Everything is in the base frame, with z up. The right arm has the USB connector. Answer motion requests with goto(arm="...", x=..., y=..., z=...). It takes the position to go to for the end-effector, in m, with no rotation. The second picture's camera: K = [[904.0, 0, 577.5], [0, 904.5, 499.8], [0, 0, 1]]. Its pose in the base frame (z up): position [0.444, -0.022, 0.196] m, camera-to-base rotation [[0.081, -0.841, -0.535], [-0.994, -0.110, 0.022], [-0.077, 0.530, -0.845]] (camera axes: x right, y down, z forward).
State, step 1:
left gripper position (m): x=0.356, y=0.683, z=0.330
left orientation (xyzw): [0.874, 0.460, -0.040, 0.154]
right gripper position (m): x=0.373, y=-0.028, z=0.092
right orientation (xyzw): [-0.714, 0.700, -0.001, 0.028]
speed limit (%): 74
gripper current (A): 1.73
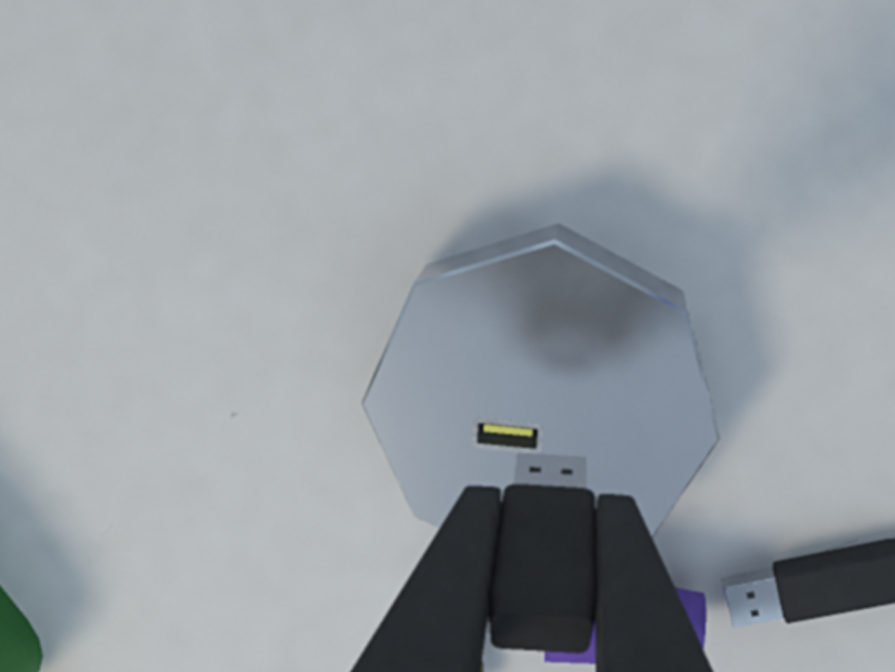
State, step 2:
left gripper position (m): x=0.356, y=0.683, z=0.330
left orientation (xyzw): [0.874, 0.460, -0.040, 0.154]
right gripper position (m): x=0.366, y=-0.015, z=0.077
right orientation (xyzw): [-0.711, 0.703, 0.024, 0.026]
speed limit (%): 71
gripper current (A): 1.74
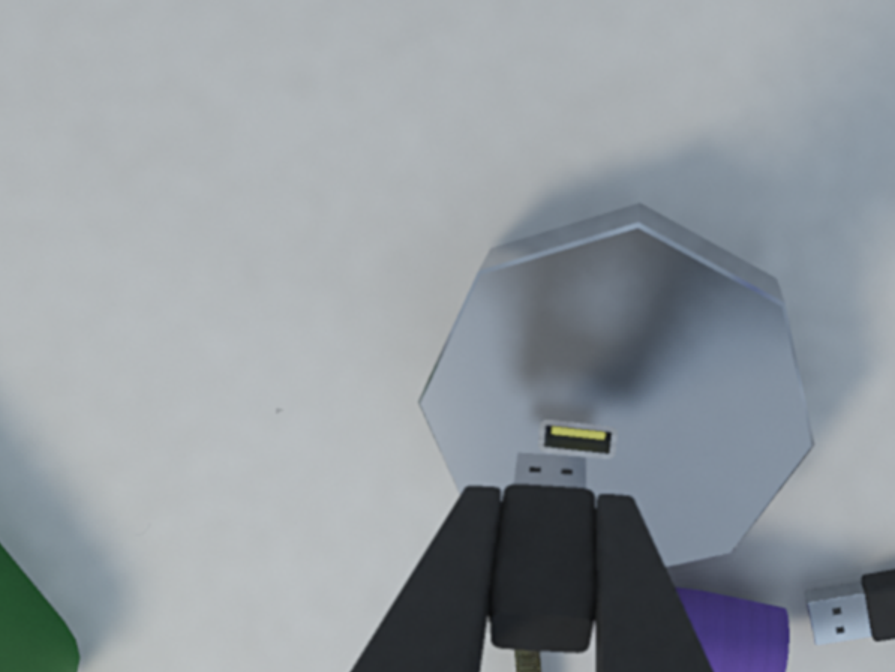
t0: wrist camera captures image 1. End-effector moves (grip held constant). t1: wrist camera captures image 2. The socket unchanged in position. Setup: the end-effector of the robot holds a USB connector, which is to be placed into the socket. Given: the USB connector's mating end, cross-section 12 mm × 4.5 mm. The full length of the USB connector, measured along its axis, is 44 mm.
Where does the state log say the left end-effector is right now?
x=0.356, y=0.683, z=0.330
